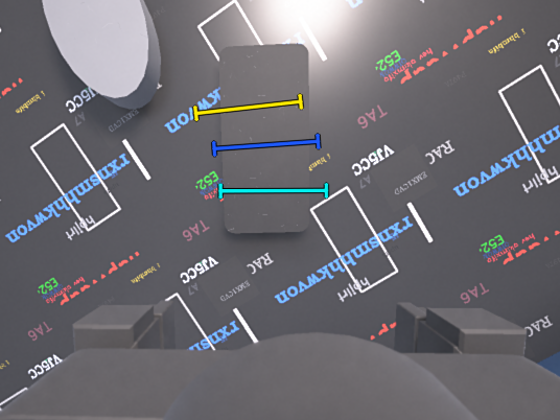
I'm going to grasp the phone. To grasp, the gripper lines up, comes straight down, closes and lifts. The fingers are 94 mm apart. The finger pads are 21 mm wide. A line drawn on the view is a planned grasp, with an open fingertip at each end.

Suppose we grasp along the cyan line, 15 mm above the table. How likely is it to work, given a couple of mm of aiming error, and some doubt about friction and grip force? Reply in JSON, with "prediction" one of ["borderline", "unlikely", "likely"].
{"prediction": "unlikely"}
